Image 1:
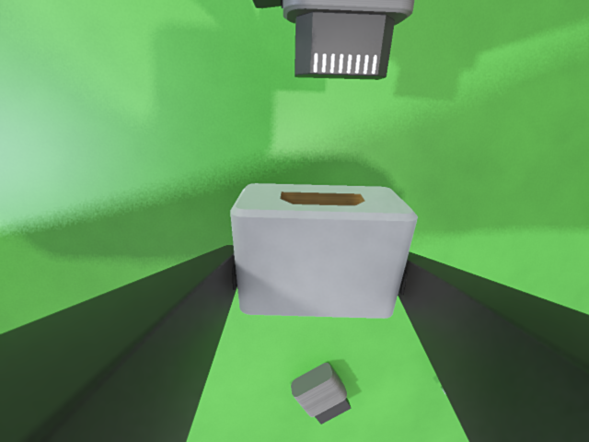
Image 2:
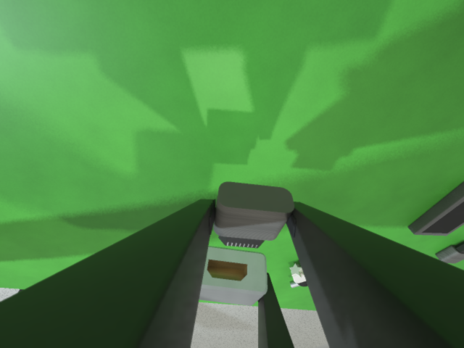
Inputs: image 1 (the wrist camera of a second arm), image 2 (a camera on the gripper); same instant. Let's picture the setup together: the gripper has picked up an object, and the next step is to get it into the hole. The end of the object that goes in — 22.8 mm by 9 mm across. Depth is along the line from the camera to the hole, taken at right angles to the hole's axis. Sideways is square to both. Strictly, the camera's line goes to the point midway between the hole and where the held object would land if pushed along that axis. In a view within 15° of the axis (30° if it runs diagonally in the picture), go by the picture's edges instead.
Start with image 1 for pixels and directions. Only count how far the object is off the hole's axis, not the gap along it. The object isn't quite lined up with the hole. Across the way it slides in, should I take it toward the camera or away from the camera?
toward
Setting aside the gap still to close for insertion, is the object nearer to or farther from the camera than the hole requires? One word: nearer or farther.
farther
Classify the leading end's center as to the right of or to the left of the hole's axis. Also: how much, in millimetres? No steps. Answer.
2 mm right
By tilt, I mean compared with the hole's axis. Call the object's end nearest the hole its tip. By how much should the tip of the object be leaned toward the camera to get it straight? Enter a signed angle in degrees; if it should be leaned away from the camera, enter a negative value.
-1.8°
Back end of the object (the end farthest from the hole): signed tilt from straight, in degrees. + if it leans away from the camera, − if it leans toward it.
1.8°
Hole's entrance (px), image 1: x=322, y=198
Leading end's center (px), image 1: x=340, y=77
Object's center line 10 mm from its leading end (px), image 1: x=344, y=28
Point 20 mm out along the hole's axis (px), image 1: x=328, y=122
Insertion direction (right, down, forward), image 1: [-0.02, 0.90, 0.44]
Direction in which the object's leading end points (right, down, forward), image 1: [-0.02, 0.91, 0.41]
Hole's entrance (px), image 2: x=227, y=270
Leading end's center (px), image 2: x=241, y=238
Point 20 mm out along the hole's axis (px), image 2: x=231, y=258
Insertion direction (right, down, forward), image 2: [-0.13, 0.67, 0.73]
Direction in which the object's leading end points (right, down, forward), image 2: [-0.13, 0.69, 0.71]
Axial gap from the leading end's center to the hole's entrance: 30 mm
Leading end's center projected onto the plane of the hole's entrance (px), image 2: x=233, y=259
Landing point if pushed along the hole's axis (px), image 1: x=330, y=191
